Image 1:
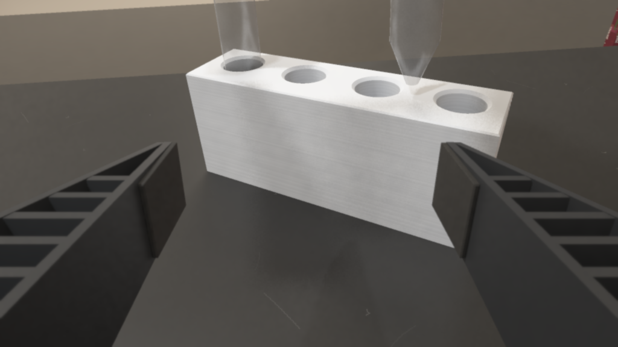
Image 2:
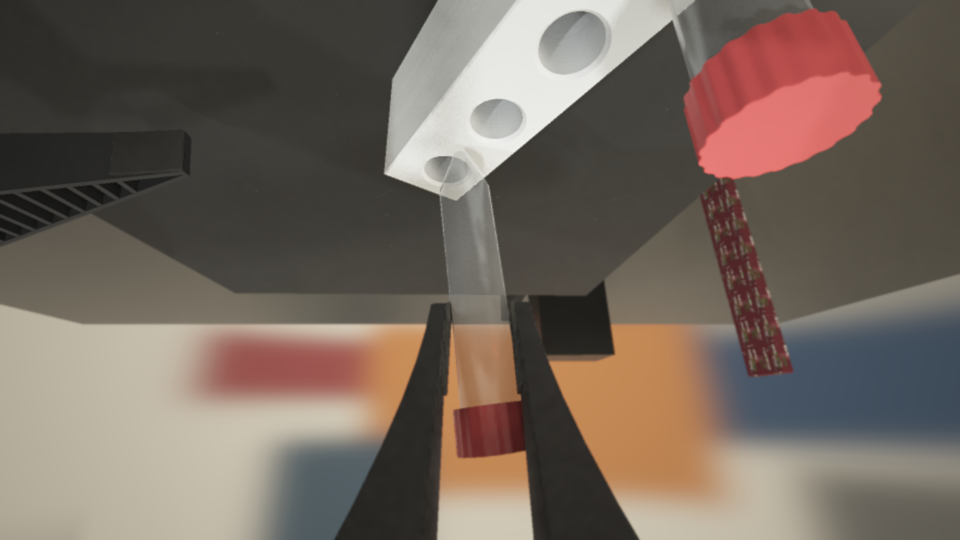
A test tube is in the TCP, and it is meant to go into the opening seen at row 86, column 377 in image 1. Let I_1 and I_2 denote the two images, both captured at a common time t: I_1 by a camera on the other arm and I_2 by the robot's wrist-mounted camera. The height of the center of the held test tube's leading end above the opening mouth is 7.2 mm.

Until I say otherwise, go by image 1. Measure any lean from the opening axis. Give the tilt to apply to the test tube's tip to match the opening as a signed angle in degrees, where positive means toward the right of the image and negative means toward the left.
-2°
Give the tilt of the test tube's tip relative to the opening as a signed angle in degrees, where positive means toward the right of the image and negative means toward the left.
+2°
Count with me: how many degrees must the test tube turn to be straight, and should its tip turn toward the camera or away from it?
5 degrees, away from the camera.
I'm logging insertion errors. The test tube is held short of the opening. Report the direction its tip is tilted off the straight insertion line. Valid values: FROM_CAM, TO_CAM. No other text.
TO_CAM
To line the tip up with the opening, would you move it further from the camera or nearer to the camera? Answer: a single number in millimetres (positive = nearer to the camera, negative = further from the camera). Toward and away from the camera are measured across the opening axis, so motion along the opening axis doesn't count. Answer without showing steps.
-11.7
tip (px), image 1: (411, 83)
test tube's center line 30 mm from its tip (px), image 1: (416, 15)
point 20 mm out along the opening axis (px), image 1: (379, 46)
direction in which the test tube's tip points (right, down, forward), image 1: [0.06, 0.87, 0.50]
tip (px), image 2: (459, 155)
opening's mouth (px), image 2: (496, 123)
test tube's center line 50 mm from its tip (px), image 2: (472, 254)
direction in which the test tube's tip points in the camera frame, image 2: [-0.12, -0.93, 0.35]
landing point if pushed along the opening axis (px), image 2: (459, 142)
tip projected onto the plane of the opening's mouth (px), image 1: (410, 97)
